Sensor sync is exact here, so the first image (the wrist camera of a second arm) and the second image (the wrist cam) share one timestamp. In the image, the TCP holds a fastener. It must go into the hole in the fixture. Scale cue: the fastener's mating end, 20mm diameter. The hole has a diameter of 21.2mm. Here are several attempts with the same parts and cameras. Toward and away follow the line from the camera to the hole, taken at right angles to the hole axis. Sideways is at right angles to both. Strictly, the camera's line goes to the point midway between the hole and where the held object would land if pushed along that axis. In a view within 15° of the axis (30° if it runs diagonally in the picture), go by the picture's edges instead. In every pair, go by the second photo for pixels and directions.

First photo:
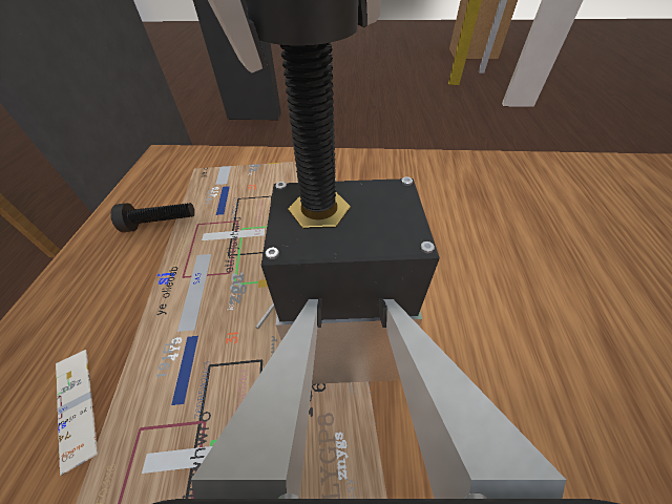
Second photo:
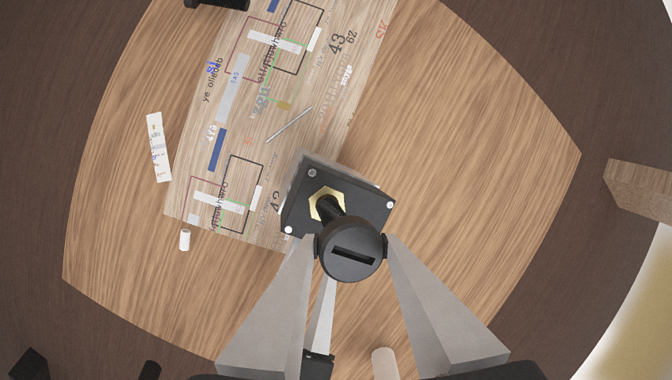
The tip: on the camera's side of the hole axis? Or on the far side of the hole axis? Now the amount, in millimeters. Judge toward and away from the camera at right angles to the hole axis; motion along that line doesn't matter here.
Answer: 0 mm
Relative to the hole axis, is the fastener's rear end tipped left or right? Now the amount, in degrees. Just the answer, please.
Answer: 0.0°
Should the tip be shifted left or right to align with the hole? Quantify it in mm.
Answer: 0 mm
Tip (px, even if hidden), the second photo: (327, 207)
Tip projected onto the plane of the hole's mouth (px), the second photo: (326, 206)

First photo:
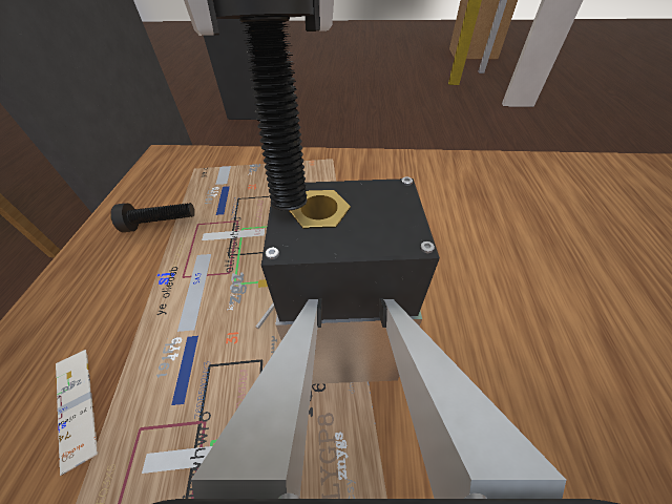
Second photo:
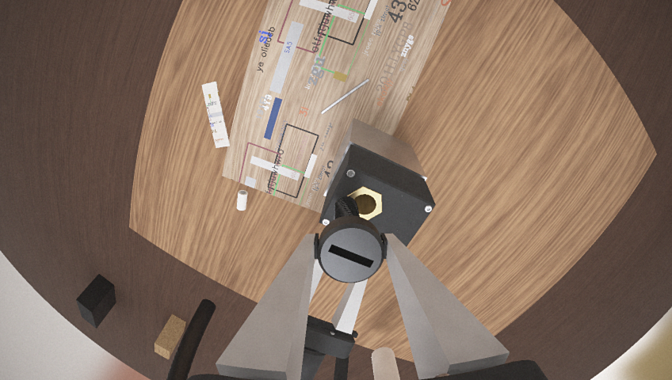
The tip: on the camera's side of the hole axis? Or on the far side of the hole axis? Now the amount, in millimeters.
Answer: Camera's side, 1 mm
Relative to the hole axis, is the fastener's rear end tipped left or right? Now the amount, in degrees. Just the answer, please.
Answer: Right, 4.8°
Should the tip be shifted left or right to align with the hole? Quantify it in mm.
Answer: Right, 16 mm
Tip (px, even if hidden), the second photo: (345, 206)
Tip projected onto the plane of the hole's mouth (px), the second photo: (346, 201)

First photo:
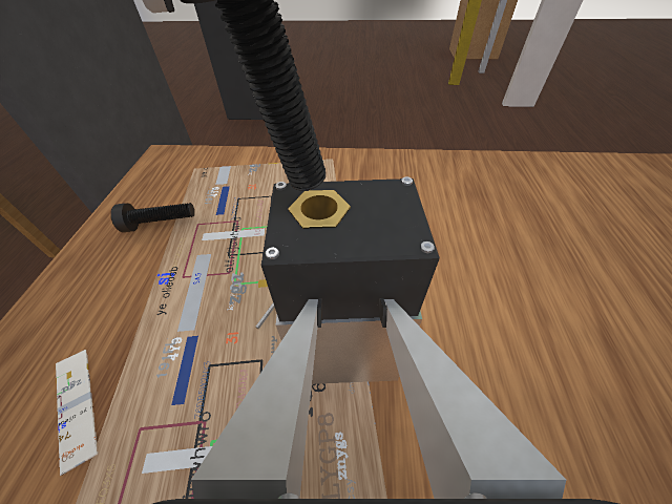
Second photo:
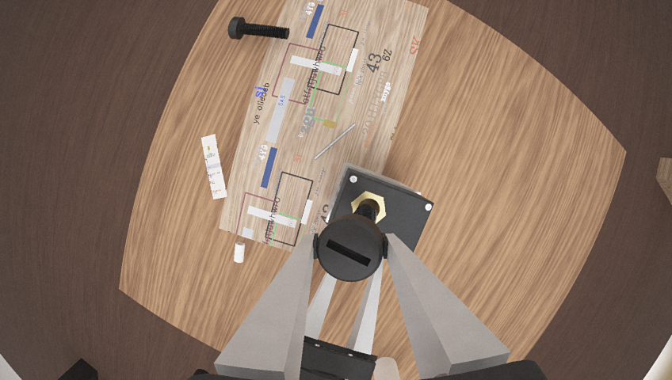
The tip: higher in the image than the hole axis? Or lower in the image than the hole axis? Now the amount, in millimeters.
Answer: 0 mm
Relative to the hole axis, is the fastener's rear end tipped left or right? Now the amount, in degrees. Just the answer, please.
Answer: Left, 11.2°
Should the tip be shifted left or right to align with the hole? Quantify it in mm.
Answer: Right, 5 mm
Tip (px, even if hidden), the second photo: (365, 214)
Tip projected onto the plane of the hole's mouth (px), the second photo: (363, 209)

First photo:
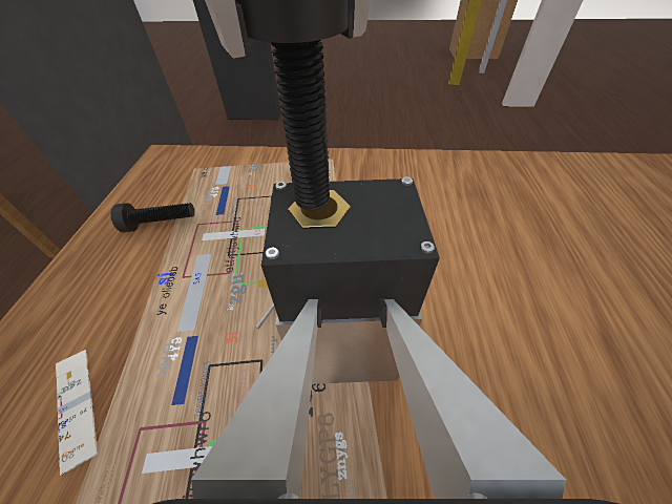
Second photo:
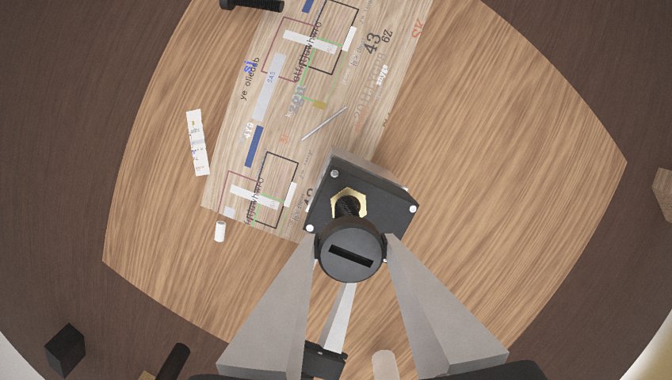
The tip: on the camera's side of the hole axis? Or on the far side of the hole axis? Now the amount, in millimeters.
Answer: Camera's side, 2 mm
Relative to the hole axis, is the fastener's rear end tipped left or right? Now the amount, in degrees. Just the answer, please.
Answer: 0.0°
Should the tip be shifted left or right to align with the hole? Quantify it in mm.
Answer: Right, 3 mm
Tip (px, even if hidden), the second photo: (345, 206)
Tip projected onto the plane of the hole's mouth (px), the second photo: (345, 204)

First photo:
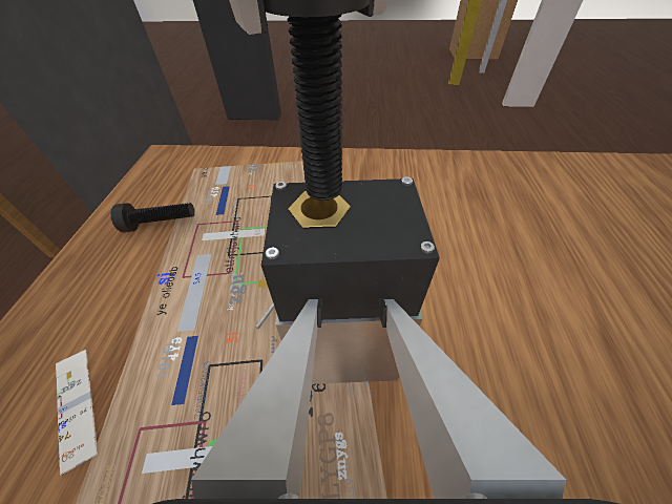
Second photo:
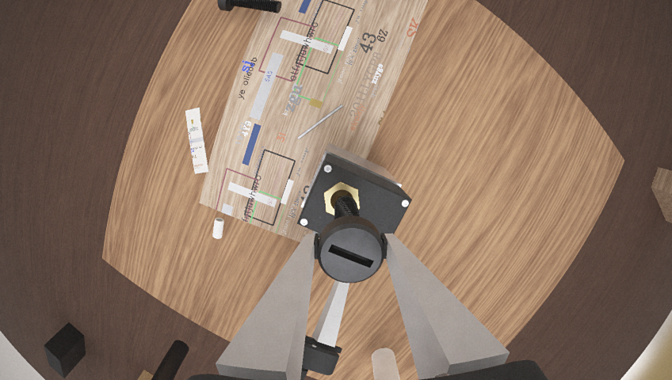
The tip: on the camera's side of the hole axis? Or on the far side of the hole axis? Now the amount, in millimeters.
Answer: Far side, 2 mm
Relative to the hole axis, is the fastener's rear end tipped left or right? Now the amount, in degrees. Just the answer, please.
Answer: Right, 0.1°
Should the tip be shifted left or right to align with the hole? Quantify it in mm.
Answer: Left, 3 mm
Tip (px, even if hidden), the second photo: (345, 206)
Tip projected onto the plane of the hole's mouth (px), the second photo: (345, 202)
